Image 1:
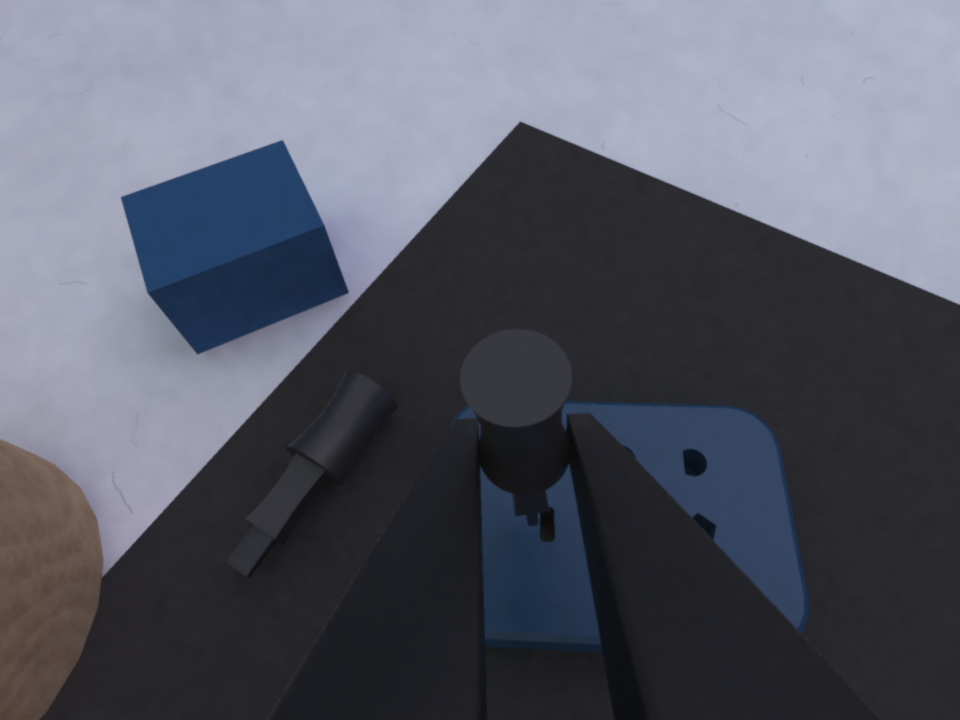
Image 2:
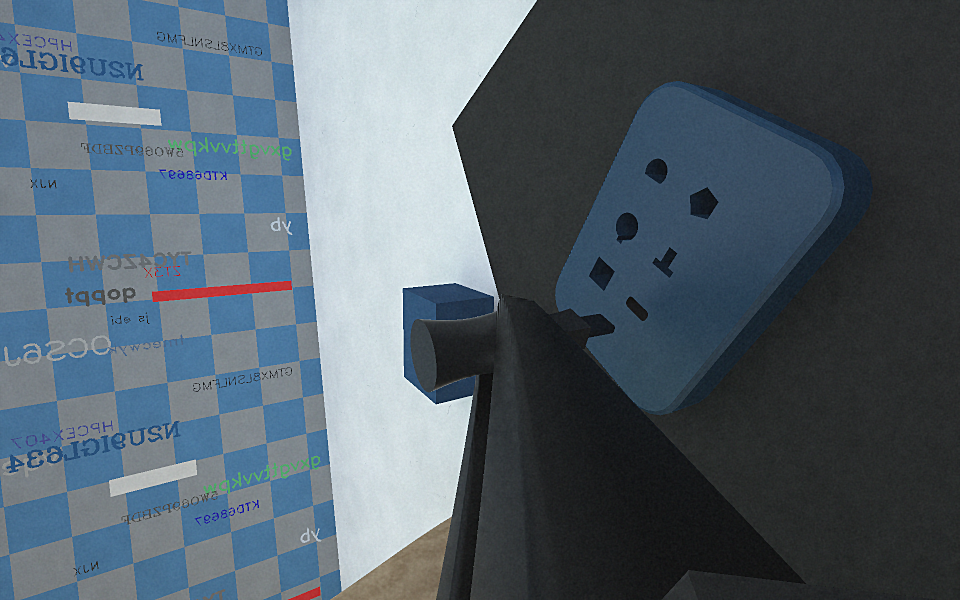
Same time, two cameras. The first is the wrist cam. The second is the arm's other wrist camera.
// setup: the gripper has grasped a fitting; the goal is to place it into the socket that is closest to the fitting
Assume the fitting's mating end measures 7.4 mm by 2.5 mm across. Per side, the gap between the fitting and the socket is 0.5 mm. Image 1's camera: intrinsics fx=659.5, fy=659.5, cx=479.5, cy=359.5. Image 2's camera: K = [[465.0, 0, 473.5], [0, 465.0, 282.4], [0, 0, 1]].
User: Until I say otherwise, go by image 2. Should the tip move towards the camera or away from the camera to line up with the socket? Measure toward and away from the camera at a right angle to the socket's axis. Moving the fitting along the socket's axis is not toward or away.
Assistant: Towards
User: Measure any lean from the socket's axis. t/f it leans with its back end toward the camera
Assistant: false
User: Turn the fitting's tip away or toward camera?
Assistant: away
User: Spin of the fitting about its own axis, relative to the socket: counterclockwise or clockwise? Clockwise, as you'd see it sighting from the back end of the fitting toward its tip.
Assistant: Counterclockwise
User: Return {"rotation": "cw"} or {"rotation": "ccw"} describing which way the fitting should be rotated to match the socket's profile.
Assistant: {"rotation": "cw"}
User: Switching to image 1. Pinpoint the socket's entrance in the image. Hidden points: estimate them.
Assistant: [547, 524]
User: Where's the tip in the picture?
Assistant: [530, 510]
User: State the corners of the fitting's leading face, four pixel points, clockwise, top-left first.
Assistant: [523, 495], [533, 494], [539, 525], [528, 527]
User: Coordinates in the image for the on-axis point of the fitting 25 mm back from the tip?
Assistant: [525, 462]
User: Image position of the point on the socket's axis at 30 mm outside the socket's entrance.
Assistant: [553, 480]
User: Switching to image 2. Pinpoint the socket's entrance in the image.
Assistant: [636, 308]
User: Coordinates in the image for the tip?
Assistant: [606, 323]
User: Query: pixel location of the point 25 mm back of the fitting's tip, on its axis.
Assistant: [534, 335]
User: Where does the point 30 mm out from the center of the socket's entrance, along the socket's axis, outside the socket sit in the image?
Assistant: [559, 321]
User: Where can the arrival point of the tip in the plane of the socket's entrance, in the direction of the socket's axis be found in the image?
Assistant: [630, 318]
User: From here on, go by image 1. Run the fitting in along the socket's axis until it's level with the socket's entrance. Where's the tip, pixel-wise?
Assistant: [530, 523]
